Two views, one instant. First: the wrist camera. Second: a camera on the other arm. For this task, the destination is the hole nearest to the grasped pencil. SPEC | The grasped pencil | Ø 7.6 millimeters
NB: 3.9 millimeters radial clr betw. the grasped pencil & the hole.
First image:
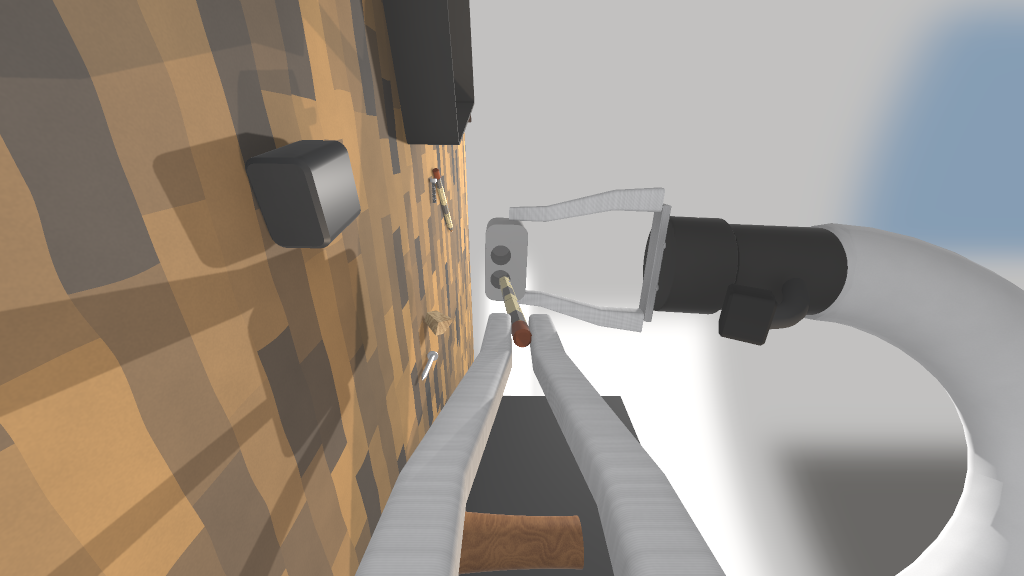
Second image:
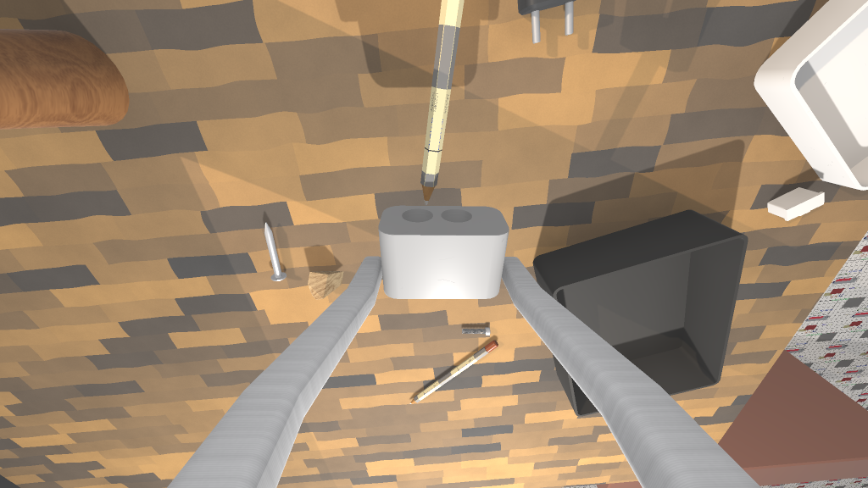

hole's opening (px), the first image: (500, 279)
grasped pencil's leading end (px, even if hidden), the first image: (502, 276)
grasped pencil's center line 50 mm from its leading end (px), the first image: (507, 291)
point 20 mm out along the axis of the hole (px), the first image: (500, 288)
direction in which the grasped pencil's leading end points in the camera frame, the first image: [-0.09, -0.21, 0.97]
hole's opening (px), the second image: (417, 215)
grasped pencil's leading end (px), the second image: (425, 204)
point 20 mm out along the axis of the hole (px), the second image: (417, 175)
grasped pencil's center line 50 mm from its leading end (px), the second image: (441, 88)
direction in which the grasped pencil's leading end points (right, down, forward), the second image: [-0.13, 0.83, 0.54]
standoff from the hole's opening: 6.2 mm
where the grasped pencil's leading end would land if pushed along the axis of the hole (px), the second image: (425, 216)
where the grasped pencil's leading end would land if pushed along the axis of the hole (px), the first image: (502, 274)

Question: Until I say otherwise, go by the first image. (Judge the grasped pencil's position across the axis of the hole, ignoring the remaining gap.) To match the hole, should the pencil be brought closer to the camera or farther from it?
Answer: Farther

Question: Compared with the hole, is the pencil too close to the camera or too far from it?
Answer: Too close

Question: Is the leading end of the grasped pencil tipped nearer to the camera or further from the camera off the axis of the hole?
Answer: further

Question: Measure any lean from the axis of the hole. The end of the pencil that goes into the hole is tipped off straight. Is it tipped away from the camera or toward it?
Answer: away

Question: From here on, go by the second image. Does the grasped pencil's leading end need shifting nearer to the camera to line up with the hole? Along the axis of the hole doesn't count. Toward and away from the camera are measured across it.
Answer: no

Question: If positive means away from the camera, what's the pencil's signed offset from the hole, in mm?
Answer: -1.7 mm
